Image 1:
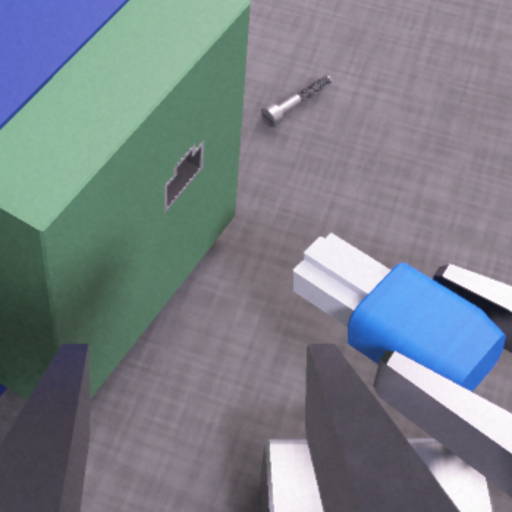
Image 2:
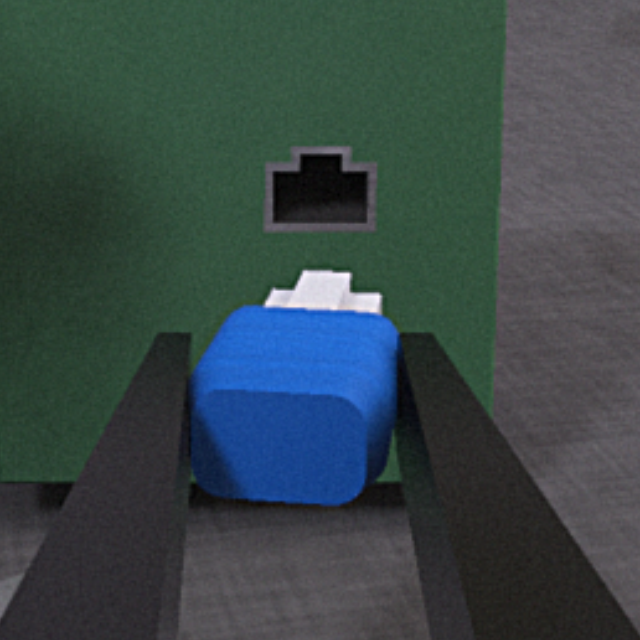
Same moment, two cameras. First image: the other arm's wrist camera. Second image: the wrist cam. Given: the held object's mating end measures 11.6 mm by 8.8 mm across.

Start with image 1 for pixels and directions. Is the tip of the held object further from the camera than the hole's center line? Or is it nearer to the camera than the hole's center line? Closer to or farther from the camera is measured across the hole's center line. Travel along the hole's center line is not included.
further
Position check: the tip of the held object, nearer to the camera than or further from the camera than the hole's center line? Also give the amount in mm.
3.6 mm further
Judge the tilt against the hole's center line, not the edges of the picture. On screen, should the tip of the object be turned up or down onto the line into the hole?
down
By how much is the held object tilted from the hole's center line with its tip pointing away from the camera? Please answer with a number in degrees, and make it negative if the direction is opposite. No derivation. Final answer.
+10
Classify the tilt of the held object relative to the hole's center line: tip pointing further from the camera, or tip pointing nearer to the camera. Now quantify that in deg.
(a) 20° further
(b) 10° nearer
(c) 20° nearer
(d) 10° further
d
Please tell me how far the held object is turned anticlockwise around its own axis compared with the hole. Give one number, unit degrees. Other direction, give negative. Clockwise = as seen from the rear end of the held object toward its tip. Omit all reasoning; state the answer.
0
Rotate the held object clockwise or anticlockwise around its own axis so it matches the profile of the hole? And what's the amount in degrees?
0°
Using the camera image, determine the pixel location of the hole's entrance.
(184,176)
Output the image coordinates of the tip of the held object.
(311,261)
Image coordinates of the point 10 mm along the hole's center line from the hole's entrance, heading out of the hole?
(226,199)
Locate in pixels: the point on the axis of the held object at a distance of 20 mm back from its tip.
(396,316)
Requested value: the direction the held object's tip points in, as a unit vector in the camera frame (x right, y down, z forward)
[-0.73, -0.45, 0.52]
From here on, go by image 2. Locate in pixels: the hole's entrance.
(320,197)
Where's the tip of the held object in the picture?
(326,321)
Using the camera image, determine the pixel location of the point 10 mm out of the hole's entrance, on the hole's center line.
(323,222)
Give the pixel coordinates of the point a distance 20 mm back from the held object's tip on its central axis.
(304,379)
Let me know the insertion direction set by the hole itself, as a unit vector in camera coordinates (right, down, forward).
[0.00, -0.21, 0.98]
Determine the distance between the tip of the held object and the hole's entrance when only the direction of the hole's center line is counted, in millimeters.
29.9
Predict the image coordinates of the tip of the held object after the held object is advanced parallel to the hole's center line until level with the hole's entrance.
(316,231)
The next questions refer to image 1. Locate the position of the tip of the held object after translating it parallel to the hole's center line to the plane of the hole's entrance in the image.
(182,192)
